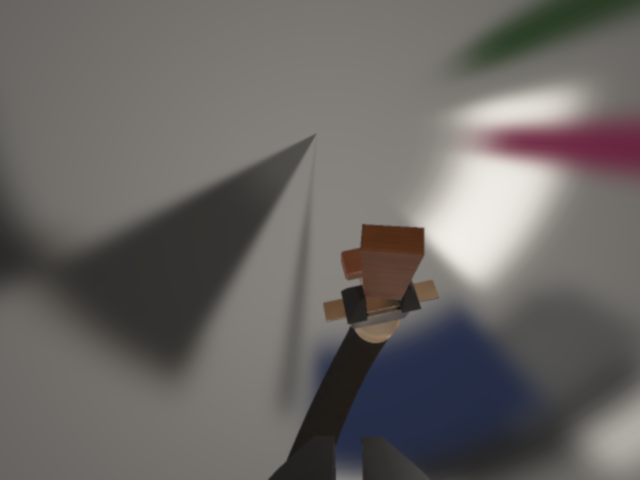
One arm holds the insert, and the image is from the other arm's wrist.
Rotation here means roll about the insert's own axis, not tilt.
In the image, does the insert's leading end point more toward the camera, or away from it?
toward
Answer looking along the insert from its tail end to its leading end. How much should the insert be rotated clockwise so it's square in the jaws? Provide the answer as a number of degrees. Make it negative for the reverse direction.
18
